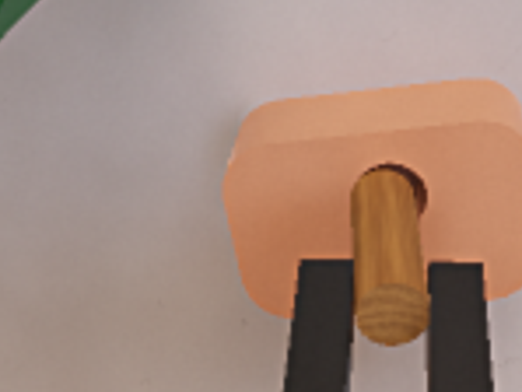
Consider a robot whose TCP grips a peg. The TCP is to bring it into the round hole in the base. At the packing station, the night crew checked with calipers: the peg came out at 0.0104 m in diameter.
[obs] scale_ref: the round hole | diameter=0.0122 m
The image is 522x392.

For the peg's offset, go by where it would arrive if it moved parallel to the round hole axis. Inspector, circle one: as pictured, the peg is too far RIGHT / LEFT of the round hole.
Left
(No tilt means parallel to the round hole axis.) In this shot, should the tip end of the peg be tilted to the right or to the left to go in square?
It should be tilted to the right.
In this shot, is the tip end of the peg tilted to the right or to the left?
It's tilted to the left.
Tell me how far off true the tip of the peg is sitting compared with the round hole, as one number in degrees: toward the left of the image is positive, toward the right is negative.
3°
